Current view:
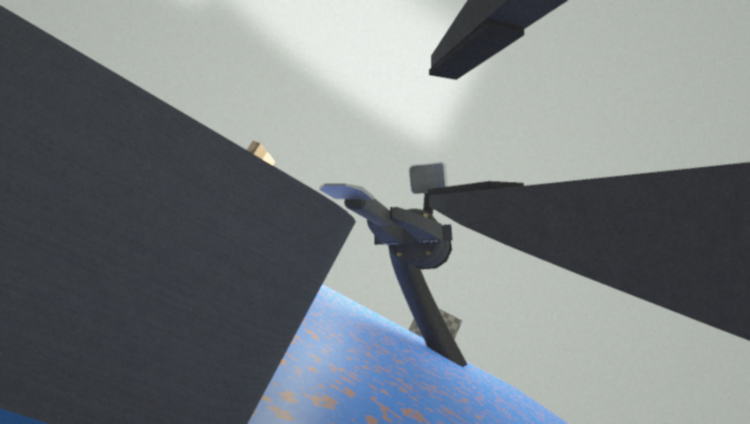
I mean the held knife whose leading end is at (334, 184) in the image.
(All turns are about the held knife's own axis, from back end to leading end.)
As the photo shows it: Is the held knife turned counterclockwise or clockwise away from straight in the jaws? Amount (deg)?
7 deg clockwise
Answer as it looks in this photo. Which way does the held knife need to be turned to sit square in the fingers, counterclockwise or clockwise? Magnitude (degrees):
7 deg counterclockwise
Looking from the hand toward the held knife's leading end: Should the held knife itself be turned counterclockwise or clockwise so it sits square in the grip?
Clockwise
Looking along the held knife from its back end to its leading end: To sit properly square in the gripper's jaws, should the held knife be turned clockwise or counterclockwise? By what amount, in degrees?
7 deg clockwise
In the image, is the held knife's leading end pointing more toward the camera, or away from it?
Toward
